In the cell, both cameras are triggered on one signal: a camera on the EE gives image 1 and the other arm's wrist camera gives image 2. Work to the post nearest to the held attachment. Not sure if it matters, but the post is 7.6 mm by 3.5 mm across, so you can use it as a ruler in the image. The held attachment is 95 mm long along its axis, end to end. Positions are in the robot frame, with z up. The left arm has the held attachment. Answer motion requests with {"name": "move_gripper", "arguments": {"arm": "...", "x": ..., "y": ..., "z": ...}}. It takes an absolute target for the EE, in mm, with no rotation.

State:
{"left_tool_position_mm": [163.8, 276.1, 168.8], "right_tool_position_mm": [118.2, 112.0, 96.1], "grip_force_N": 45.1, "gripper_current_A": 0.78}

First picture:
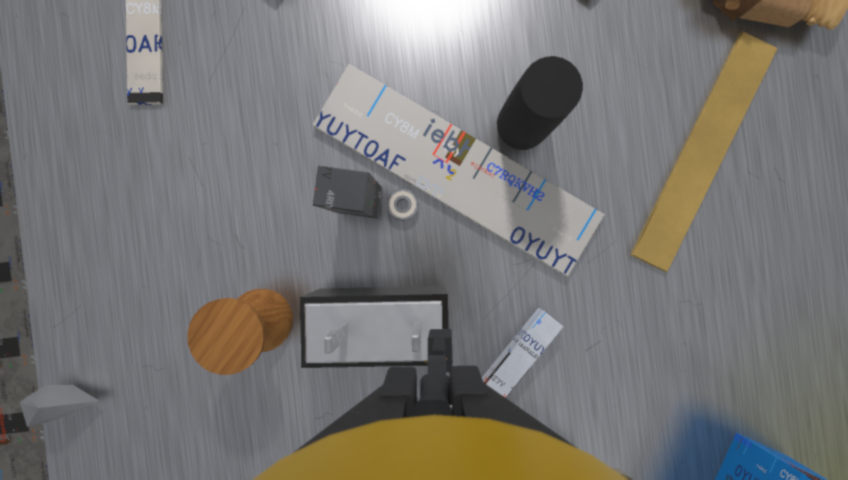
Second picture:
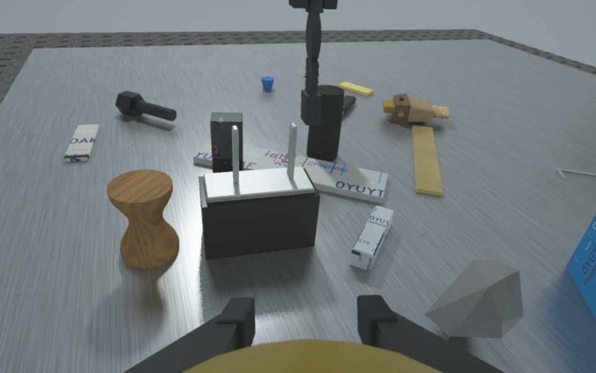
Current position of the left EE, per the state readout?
[163.8, 276.1, 168.8]
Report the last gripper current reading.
0.78 A
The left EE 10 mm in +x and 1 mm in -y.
{"name": "move_gripper", "arguments": {"arm": "left", "x": 173.8, "y": 275.1, "z": 168.8}}
